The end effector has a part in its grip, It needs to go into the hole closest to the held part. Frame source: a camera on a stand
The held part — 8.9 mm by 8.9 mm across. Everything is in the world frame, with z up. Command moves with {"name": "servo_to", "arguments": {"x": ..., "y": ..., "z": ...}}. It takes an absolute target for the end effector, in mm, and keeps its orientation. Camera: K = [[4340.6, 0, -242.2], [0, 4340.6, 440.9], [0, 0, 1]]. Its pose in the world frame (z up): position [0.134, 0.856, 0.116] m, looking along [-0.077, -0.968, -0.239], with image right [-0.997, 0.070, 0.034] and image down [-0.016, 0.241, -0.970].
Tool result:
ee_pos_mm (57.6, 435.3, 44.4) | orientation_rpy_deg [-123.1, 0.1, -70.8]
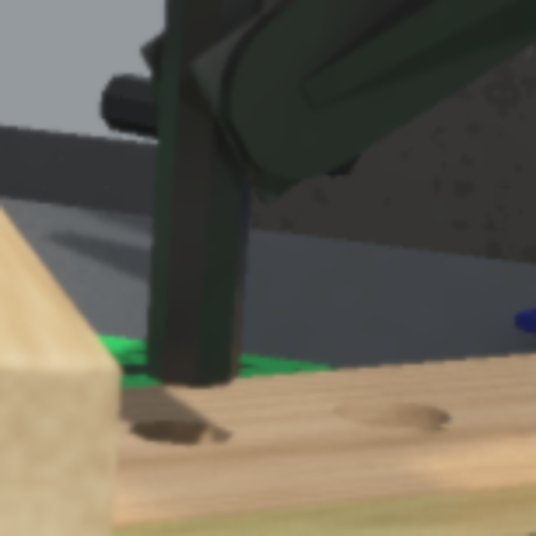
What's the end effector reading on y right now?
435.3 mm
